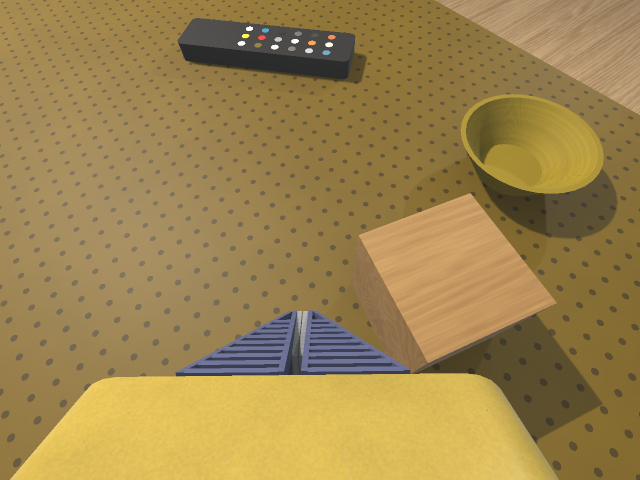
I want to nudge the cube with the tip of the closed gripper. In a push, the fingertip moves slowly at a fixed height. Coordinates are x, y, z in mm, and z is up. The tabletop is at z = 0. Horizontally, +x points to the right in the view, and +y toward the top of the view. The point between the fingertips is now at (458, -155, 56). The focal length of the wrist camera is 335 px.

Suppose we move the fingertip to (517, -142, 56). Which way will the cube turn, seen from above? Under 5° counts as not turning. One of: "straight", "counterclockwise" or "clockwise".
counterclockwise
